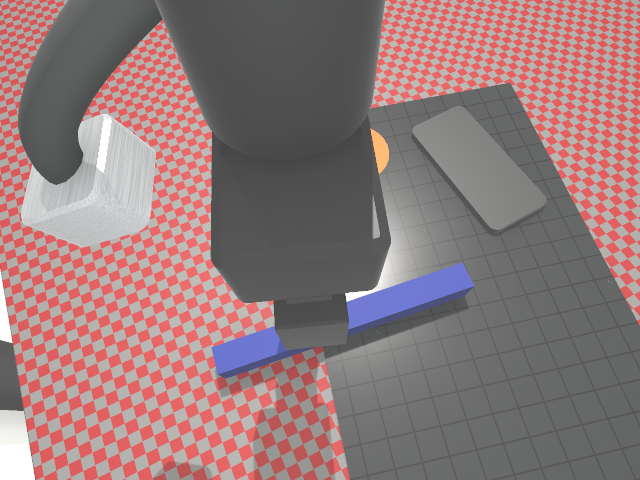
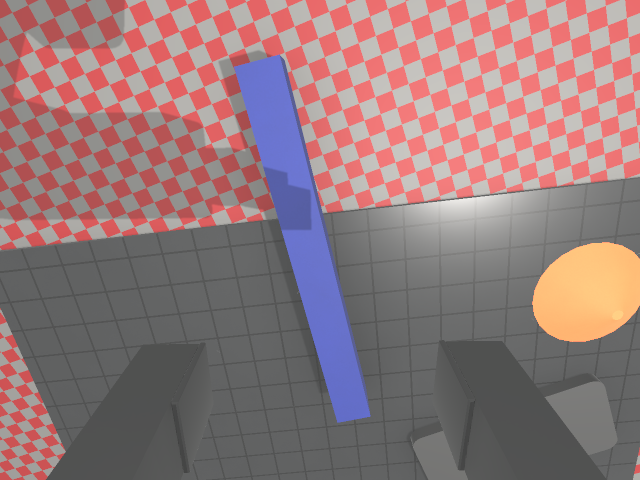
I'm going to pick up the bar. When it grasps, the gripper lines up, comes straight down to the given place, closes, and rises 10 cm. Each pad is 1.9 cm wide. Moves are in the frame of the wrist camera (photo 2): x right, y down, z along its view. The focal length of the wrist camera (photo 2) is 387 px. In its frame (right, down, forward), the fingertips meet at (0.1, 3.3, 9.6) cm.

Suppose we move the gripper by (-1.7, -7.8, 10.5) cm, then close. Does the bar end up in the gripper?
Yes.

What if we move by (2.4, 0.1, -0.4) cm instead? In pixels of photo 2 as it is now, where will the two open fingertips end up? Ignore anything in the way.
(304, 383) and (538, 381)

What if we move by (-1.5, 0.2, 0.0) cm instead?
(148, 381) and (373, 379)
